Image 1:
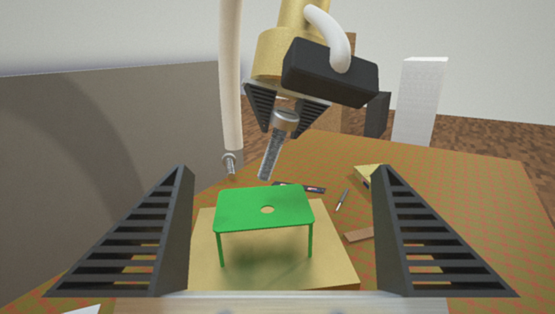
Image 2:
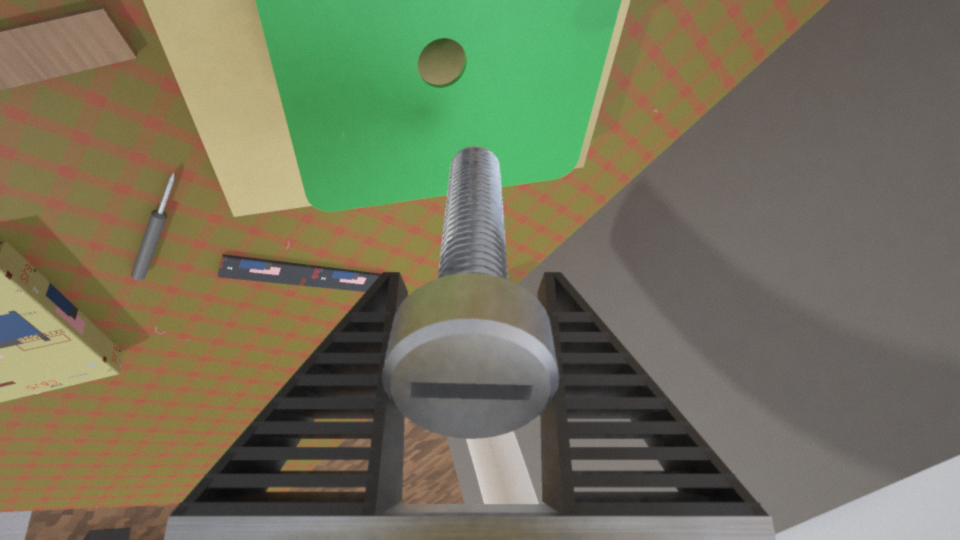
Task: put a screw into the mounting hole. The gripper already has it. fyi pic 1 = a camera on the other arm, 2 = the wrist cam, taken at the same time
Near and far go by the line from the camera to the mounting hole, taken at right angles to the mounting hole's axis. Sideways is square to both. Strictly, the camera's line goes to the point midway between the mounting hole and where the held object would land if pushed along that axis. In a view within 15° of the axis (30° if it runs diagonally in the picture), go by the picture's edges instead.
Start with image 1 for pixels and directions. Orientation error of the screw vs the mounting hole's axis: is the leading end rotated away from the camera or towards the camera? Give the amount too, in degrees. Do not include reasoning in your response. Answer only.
12 deg away
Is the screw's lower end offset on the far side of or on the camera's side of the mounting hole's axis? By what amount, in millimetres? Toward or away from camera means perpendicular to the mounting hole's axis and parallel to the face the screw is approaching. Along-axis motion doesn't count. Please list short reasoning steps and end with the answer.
Image 1: leading end at (263, 177), mounting hole at (267, 208)
Image 2: leading end at (474, 168), mounting hole at (442, 63)
Let g be the gap along the axis, d the offset away from image 1's camera, and s the offset to the right in image 1
s ≈ -2.8 mm
In image 1 it looks 37.8 mm out along the axis: 0.83 g + 0.56 d = 37.8
In image 2 it looks -6.5 mm across the axis (right is positive): -0.5 d - 0.87 s = -6.5
Solving: g = 33.5 mm, d = 17.9 mm
Answer: 17.9 mm to the far side
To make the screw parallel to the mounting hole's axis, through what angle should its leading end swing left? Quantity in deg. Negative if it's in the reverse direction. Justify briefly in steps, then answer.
Leading end at (263, 177)
50 mm back along its center line: (275, 143)
If it were straight, that would be at (261, 138)
The difference has a component of 13.9 px right
At about 0.89 px/mm, that's 13.9 / 0.89 = 15.6 mm
Its back end leans asin(15.6 / 50) = 18° that way, so its leading end points left
Answer: -18
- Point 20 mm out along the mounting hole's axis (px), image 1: (266, 194)
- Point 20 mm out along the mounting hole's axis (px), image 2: (458, 94)
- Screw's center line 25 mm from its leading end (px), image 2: (474, 206)
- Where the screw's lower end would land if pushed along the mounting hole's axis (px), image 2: (447, 112)
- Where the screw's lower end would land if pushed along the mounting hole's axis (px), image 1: (264, 201)
